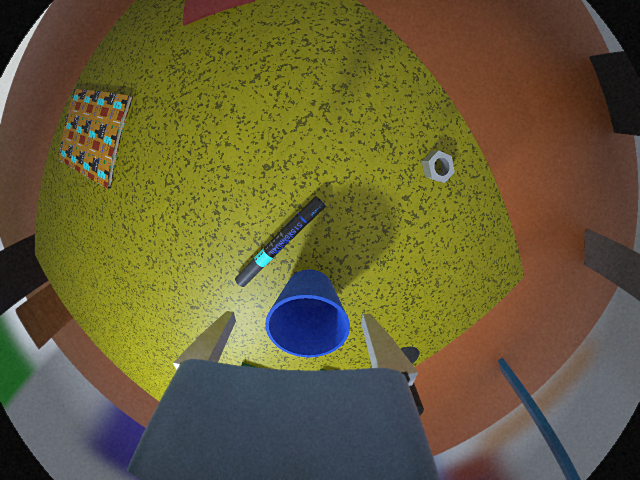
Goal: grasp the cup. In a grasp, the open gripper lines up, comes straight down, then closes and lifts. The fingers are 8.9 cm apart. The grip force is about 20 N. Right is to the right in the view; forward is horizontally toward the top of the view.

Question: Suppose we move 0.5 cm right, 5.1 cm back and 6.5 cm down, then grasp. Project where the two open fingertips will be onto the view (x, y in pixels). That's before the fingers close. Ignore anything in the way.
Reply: (267, 316) and (351, 317)

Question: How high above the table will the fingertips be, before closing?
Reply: 5.7 cm

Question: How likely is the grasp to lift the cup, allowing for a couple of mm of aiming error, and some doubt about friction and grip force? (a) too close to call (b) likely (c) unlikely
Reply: b

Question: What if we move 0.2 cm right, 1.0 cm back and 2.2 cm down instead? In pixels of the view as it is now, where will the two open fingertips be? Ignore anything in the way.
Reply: (247, 309) and (358, 311)

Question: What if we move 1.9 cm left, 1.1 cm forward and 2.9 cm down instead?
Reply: (221, 282) and (332, 284)

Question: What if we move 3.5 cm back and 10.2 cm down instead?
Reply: (267, 286) and (344, 286)

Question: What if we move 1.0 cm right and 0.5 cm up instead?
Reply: (246, 321) and (378, 322)
